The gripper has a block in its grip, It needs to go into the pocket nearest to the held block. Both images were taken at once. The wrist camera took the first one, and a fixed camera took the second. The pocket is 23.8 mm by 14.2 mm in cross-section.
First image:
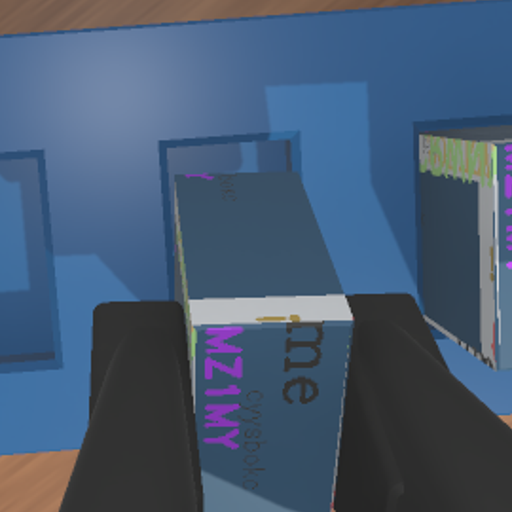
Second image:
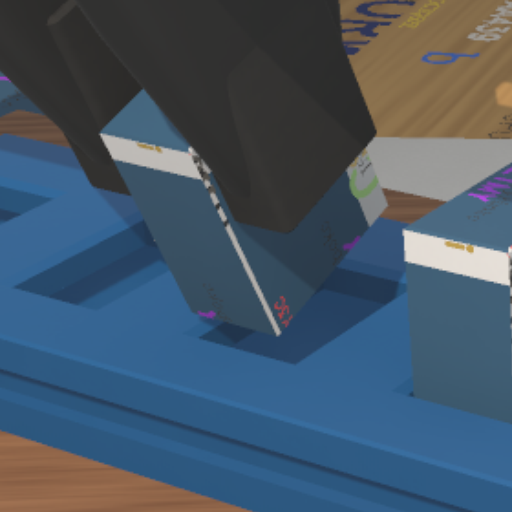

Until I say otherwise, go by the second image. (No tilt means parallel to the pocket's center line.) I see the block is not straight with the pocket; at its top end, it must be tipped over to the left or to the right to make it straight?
It must be tipped to the right.

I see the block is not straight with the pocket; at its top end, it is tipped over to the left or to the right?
It is tipped to the left.

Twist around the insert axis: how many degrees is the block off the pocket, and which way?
2°, clockwise

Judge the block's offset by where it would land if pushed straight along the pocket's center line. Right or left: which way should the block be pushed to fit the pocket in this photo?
It should be pushed to the right.

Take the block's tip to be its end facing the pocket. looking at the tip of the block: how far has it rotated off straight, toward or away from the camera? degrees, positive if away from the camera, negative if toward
+16°

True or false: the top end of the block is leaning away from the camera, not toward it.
False
